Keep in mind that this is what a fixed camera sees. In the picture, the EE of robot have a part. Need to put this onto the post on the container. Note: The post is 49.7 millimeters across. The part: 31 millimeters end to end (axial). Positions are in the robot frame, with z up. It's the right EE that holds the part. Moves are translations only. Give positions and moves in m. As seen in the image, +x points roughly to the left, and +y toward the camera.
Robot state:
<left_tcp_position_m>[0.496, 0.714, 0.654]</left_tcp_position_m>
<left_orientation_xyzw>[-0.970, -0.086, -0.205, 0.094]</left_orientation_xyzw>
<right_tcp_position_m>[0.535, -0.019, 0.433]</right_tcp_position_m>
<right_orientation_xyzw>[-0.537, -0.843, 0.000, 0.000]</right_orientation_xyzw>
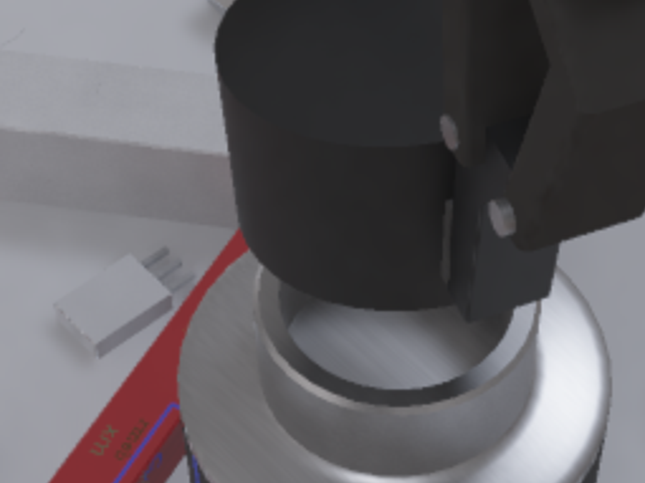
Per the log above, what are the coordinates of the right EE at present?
[0.535, -0.019, 0.433]

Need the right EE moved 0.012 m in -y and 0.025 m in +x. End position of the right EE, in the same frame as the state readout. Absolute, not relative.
[0.560, -0.031, 0.433]
